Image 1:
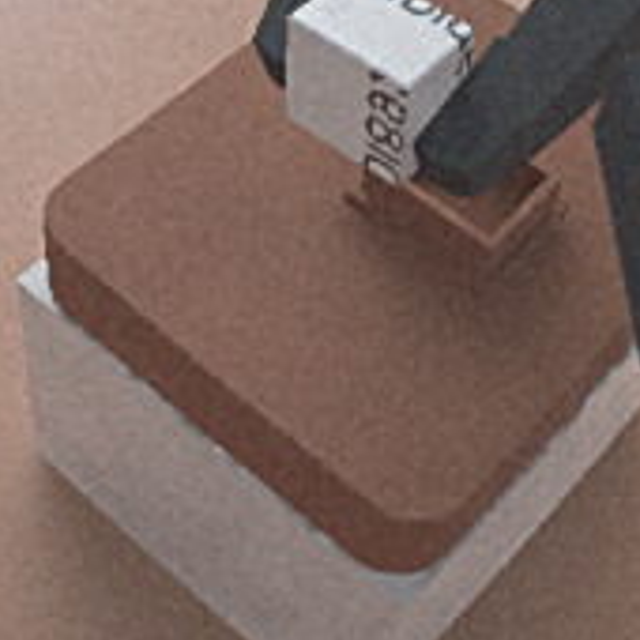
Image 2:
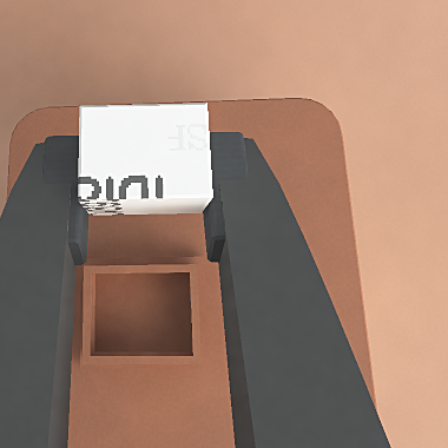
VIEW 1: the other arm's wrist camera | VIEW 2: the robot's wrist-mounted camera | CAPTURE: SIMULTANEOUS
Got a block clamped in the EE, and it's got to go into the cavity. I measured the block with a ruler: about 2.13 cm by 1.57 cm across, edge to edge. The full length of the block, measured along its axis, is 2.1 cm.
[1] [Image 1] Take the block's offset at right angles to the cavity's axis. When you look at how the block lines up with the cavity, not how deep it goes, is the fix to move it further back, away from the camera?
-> Yes

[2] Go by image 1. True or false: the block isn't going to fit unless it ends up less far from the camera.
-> False

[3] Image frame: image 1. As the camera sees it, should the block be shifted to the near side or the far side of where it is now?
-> the far side

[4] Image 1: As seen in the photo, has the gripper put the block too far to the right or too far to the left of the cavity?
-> It has put it too far to the left.

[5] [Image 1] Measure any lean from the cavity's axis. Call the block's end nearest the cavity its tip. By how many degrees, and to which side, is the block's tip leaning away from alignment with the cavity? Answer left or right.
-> 3.7 degrees, right
